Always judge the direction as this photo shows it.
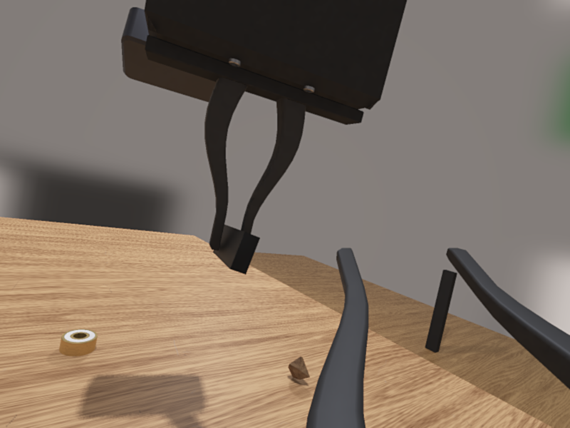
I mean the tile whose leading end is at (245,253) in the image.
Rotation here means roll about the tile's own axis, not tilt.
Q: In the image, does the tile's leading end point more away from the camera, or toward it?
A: Toward

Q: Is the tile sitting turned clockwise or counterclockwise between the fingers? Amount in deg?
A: 11.5 degrees clockwise
